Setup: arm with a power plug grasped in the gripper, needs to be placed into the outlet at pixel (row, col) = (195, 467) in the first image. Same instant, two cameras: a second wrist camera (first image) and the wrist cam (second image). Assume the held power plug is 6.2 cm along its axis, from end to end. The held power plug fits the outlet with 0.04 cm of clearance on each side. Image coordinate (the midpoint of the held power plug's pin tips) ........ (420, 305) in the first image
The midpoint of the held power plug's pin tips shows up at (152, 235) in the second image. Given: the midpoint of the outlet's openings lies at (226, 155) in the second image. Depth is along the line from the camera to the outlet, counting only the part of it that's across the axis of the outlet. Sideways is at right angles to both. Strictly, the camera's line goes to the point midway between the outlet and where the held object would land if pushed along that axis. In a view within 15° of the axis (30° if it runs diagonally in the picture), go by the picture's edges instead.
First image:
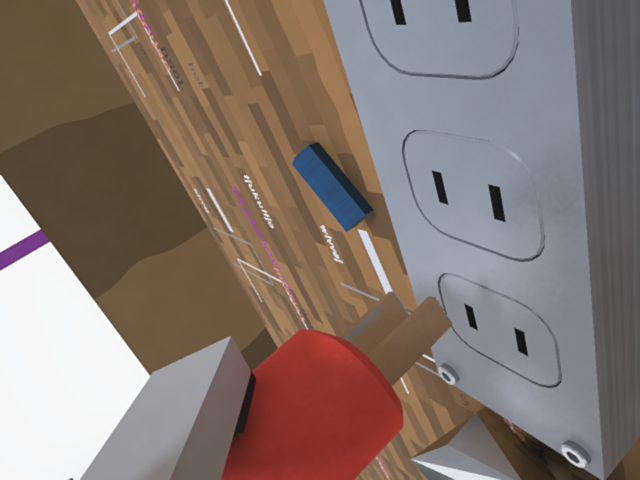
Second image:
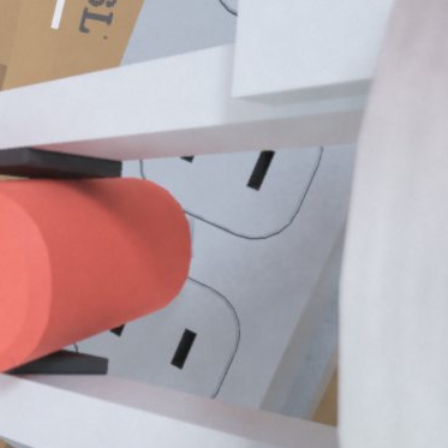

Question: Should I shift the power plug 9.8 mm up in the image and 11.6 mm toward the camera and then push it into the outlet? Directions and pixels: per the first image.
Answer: Not yet. Swing the power plug's back end 3° up in the image, pivoting on its tip. Twist it 21° clockwise, as seen from its back end. Then make that move, and slide it straight in.
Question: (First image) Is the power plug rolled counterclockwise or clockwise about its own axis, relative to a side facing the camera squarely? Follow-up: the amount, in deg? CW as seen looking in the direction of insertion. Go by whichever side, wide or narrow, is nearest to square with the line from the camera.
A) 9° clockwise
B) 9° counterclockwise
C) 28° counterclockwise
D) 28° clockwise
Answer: D
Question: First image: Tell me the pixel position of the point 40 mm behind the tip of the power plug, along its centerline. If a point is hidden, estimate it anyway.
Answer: (252, 468)
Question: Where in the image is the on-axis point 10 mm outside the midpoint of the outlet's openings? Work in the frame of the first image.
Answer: (428, 225)
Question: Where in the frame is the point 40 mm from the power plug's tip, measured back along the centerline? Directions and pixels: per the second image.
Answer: (33, 259)
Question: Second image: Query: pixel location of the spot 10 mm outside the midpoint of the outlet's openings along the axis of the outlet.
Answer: (207, 152)
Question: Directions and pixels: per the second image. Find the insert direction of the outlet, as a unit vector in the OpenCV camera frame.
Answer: [0.51, -0.03, 0.86]
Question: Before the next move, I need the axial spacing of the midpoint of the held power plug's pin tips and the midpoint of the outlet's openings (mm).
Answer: 15.4 mm
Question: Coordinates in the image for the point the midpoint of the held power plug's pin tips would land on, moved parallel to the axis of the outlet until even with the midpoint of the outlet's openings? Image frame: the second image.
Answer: (185, 233)
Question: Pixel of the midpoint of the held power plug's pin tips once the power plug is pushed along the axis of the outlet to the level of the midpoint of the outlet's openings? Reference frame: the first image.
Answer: (474, 258)
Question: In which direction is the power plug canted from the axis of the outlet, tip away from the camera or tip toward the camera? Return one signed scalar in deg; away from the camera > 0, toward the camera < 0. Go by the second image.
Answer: 0
